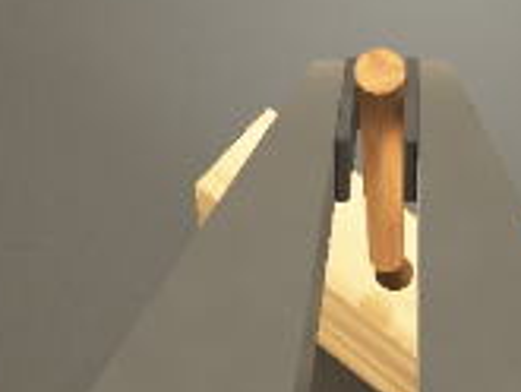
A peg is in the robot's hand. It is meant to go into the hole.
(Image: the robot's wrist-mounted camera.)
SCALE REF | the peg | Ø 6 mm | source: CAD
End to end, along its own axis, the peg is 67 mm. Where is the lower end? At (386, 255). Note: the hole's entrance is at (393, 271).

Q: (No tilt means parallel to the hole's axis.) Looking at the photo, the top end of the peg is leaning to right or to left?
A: left
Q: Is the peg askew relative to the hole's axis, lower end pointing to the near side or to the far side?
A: Far side
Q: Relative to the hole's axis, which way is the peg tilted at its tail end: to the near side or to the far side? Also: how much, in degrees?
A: Near side, 3°
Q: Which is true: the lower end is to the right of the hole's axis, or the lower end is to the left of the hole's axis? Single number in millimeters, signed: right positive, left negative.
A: -1.9
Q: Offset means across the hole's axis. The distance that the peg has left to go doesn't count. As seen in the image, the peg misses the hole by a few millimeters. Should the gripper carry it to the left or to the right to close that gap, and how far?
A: To the right, 1.9 mm
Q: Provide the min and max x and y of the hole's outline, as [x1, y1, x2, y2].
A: [373, 252, 414, 290]
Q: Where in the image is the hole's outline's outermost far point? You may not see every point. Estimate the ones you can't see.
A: (398, 253)
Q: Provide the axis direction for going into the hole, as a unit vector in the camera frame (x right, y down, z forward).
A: [-0.09, 0.45, 0.89]
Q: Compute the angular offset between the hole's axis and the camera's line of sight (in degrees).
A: 21°
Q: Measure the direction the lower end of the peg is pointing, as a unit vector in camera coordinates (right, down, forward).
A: [0.00, 0.43, 0.90]
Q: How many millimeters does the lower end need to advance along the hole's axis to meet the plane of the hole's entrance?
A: 7.5 mm
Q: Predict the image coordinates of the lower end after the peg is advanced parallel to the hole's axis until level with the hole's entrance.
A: (382, 270)
